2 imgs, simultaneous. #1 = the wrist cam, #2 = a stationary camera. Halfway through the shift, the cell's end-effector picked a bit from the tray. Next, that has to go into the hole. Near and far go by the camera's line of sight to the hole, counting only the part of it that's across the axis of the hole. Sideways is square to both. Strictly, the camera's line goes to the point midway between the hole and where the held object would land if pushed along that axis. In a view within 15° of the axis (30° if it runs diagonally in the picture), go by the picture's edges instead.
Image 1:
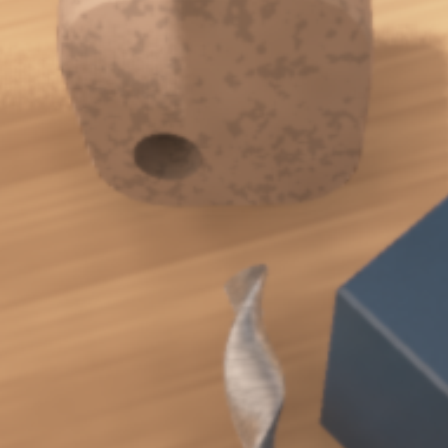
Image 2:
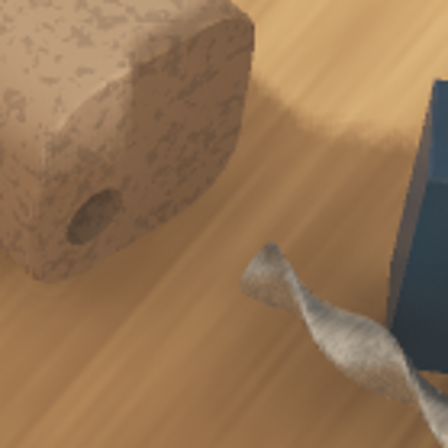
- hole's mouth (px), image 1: (167, 157)

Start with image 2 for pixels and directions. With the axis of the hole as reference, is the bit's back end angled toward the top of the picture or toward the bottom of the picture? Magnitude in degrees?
up, 2.9°

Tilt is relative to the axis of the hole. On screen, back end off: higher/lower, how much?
Higher, 2.9°
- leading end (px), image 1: (246, 278)

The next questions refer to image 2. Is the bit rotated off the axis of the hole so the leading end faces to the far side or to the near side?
near side

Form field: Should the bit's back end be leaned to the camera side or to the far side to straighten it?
The back end should be leaned 1.7° to the camera side.
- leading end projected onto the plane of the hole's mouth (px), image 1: (244, 152)
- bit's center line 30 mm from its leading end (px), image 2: (407, 384)
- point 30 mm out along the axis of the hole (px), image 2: (229, 338)
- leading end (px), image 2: (255, 265)
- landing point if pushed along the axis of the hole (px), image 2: (154, 177)
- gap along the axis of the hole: 22.3 mm
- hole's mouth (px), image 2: (93, 217)

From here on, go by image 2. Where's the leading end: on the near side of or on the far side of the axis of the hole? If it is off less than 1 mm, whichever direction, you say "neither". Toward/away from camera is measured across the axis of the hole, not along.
far side
